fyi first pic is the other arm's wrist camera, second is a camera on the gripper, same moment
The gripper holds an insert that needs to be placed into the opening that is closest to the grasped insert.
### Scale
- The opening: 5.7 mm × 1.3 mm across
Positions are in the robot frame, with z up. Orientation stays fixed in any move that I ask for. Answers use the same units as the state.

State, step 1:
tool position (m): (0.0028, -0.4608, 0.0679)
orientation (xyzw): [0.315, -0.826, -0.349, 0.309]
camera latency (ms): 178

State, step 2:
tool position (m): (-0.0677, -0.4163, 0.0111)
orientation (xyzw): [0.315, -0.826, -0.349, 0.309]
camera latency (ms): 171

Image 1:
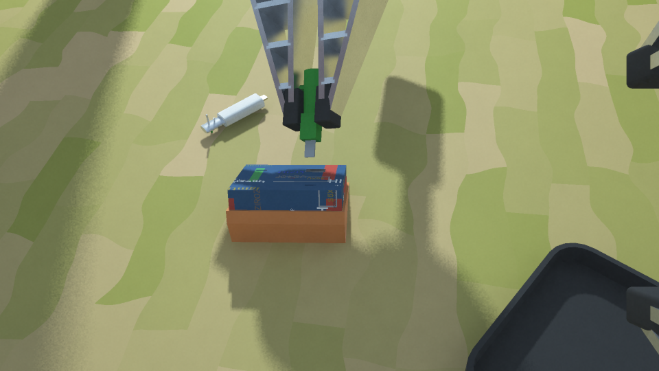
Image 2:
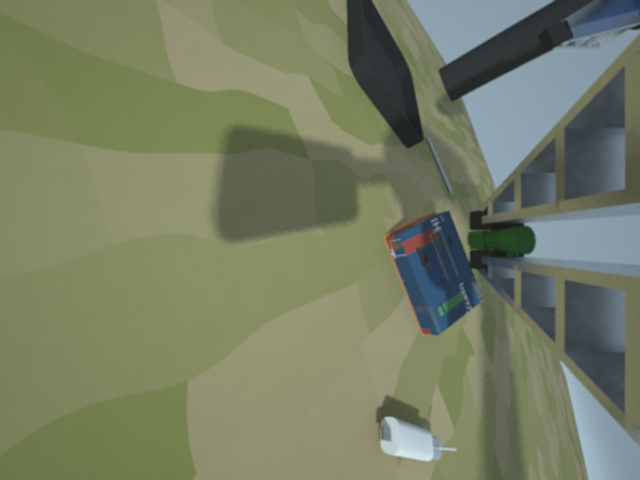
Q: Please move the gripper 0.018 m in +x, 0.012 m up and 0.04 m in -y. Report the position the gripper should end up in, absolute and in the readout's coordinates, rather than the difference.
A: (-0.0497, -0.4563, 0.0231)
